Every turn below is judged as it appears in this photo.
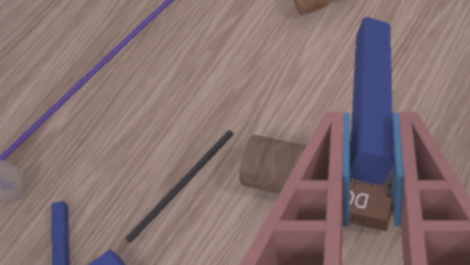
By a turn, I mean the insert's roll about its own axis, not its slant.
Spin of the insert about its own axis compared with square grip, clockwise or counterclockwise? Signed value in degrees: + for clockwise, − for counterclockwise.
18
